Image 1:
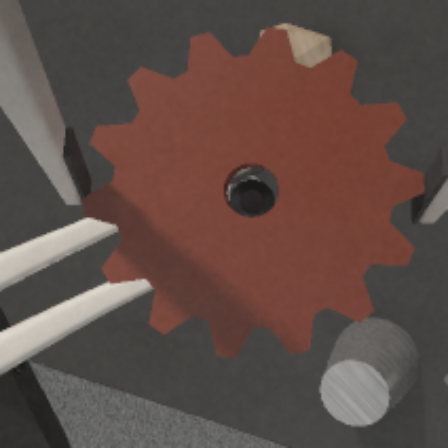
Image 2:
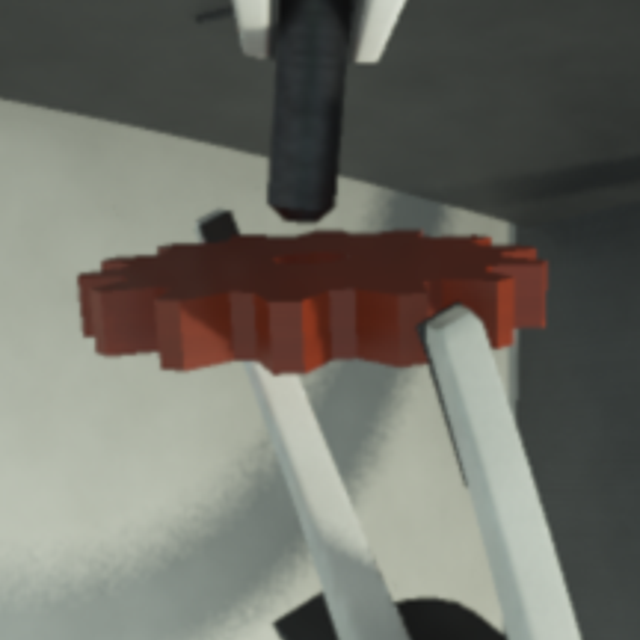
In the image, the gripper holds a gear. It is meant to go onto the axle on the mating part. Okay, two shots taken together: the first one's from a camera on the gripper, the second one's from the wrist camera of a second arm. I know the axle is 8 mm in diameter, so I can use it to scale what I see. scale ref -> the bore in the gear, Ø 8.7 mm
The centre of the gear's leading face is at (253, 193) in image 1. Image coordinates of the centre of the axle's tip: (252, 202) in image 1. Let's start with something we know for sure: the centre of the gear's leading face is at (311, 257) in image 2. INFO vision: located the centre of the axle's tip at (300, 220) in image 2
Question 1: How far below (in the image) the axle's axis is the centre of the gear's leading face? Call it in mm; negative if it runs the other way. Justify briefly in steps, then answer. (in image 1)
Leading end at (253, 193), axle at (252, 202)
Gap along the axis ≈ 4.5 mm
Pushed straight on, it lands at (253, 192)
Its miss has a component of 10.2 px up in the image
Scale that way ≈ 5.69 px/mm
Offset = 10.2 / 5.69 = 1.8 mm
Final answer: -1.8
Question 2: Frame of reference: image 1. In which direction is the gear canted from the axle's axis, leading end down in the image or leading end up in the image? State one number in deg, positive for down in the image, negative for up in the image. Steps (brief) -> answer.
Leading end at (253, 193)
10 mm back along its center line: (250, 189)
If it were straight, that would be at (255, 194)
The difference has a component of 5.7 px up in the image
At about 6.38 px/mm, that's 5.7 / 6.38 = 0.9 mm
Its rear end leans asin(0.9 / 10) = 5° that way, so its leading end points down in the image
Final answer: +5
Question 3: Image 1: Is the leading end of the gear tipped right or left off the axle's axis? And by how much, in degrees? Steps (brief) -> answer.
Leading end at (253, 193)
10 mm back along its center line: (250, 189)
If it were straight, that would be at (255, 194)
The difference has a component of 5.6 px left
At about 6.56 px/mm, that's 5.6 / 6.56 = 0.9 mm
Its rear end leans asin(0.9 / 10) = 5° that way, so its leading end points right
Final answer: Right, 5 degrees
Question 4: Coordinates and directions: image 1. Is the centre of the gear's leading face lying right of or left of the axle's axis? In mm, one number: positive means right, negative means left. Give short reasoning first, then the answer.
Leading end at (253, 193), axle at (252, 202)
Gap along the axis ≈ 4.5 mm
Pushed straight on, it lands at (253, 192)
Its miss has a component of 0.5 px right
Scale that way ≈ 5.85 px/mm
Offset = 0.5 / 5.85 = 0.1 mm
Final answer: +0.1
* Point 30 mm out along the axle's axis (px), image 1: (258, 211)
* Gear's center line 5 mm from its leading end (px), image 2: (312, 299)
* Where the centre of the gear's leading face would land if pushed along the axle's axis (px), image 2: (313, 220)
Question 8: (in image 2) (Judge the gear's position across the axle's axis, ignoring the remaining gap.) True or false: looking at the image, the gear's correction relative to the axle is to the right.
False
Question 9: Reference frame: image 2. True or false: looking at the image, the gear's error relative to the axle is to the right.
True
